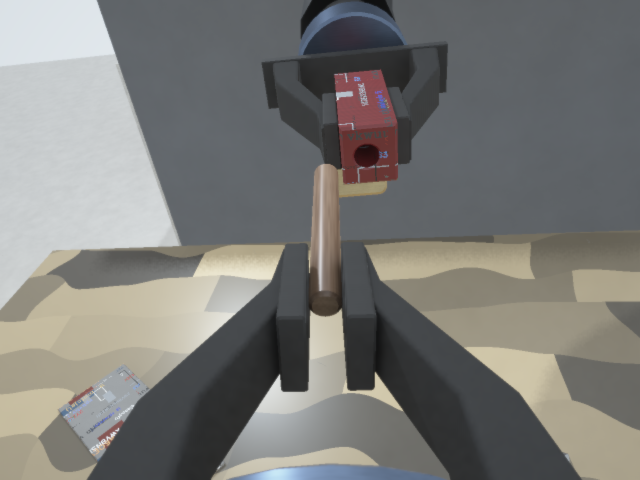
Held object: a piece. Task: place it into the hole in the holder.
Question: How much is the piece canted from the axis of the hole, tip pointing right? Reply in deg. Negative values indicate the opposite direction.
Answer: 1

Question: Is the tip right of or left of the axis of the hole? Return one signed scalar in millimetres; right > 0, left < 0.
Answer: -15

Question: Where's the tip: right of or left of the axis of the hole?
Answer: Left

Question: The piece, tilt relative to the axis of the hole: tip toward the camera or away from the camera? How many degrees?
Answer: Away, 1 degree

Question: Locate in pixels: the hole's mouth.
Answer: [367, 156]

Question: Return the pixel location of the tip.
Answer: [326, 173]

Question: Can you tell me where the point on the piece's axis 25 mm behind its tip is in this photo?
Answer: [325, 211]

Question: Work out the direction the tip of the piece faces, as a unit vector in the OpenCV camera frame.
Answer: [0.01, -0.55, 0.84]

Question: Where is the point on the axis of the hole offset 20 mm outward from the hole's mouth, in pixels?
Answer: [371, 184]

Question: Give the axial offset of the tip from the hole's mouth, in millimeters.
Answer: 12 mm

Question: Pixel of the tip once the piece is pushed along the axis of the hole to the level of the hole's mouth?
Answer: [325, 157]
